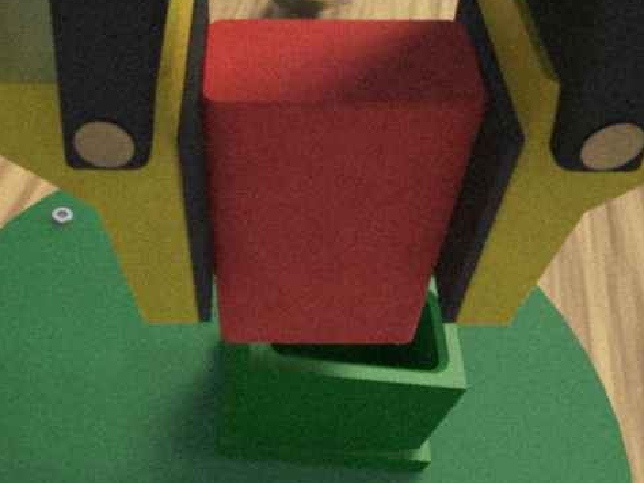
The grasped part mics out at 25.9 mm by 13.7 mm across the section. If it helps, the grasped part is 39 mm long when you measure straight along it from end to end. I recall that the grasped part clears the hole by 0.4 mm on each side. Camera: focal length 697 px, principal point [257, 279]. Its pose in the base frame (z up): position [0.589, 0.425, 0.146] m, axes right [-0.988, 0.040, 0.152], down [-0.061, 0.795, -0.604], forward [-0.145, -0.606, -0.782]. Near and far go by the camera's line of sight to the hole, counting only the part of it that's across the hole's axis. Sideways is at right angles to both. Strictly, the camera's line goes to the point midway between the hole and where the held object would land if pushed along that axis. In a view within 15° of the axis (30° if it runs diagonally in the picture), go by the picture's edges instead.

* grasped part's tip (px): [314, 302]
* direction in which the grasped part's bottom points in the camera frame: [0.00, 0.61, 0.79]
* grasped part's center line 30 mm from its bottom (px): [332, 133]
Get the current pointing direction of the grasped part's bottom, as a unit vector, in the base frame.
[-0.15, 0.01, -0.99]
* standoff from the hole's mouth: 11.3 mm
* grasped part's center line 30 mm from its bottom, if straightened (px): [376, 136]
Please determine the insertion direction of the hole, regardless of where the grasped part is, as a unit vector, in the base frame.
[0.00, 0.00, -1.00]
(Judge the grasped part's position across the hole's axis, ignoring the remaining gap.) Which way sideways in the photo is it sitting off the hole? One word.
left
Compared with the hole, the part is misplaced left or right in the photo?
Left
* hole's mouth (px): [355, 320]
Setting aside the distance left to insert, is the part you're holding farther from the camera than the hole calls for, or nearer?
Nearer
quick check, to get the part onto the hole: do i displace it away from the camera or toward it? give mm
away from the camera, 8.9 mm
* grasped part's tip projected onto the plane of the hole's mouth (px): [298, 346]
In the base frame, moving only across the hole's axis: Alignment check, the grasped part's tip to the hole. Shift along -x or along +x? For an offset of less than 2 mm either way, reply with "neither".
-x
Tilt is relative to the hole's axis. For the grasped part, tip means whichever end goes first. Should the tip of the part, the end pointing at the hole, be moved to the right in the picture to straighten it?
No
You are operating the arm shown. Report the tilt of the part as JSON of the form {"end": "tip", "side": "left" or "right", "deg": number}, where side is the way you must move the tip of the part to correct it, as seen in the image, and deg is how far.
{"end": "tip", "side": "left", "deg": 8.3}
